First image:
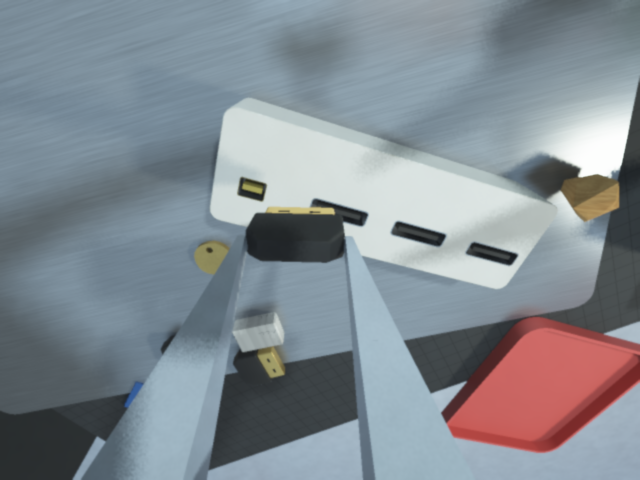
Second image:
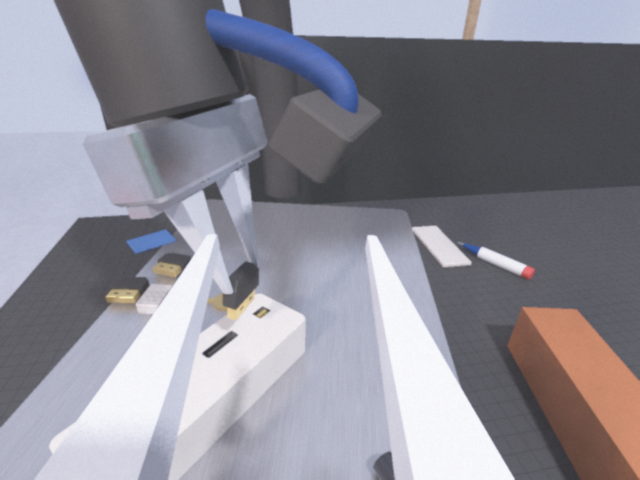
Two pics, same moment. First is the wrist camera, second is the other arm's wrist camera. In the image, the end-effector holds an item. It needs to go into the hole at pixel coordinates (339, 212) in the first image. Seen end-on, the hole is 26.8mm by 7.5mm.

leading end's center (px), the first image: [300, 215]
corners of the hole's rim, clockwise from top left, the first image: [313, 198], [368, 213], [363, 226], [309, 212]
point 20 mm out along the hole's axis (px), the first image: [342, 233]
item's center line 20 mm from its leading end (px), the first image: [296, 236]
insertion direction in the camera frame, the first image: [-0.02, -0.49, 0.87]
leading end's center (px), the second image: [241, 307]
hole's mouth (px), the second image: [220, 344]
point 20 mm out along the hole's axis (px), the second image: [217, 321]
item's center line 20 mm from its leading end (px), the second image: [241, 284]
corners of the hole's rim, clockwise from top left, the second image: [201, 353], [231, 330], [238, 335], [208, 358]
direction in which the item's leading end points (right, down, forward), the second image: [-0.10, 0.87, 0.49]
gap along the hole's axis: 21 mm
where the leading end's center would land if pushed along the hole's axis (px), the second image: [244, 330]
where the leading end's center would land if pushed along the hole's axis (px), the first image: [301, 195]

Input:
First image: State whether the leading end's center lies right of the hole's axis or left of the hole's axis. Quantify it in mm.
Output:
16 mm left

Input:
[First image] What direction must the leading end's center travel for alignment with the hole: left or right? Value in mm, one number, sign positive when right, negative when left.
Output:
16

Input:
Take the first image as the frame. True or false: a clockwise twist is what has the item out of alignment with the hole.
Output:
False

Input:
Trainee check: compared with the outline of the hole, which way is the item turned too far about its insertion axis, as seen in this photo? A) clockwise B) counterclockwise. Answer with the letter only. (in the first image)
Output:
B

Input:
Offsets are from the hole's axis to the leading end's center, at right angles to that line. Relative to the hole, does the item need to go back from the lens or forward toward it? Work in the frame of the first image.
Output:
Back from the lens, 10 mm.

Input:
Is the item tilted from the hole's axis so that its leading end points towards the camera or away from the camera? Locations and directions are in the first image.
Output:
away

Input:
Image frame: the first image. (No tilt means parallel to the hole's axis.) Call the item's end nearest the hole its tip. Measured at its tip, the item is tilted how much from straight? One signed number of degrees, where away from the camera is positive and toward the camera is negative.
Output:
+4°

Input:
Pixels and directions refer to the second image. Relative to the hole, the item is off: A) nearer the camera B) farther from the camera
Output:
B

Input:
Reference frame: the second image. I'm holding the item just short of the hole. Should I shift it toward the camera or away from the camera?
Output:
I should shift it toward the camera.

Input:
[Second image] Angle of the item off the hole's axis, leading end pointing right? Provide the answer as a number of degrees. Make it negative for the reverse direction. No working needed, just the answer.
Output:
-5

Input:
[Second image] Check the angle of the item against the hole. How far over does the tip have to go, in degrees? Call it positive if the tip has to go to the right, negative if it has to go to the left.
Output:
+5°
